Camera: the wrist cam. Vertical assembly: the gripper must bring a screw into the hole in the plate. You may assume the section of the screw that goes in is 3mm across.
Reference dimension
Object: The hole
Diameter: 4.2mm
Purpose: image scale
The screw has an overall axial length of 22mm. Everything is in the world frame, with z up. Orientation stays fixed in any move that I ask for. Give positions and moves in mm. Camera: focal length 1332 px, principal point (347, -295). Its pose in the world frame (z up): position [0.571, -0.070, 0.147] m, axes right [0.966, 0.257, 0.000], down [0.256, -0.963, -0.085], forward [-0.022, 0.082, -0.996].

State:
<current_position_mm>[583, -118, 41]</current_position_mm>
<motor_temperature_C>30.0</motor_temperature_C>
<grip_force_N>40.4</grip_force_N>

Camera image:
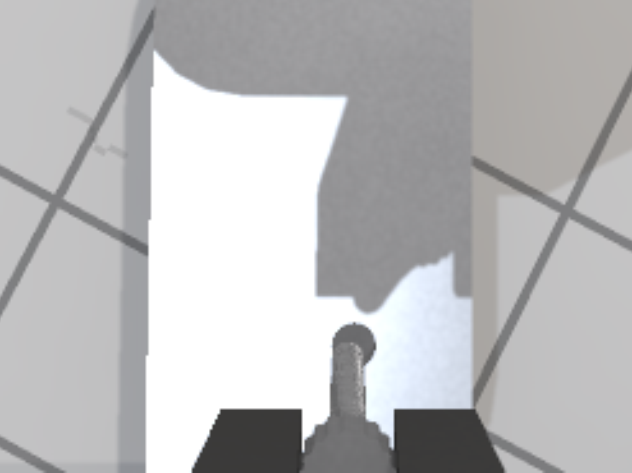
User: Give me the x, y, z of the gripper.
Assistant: [583, -118, 41]
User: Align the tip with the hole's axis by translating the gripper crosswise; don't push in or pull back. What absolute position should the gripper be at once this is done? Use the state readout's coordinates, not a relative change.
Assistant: [584, -120, 41]
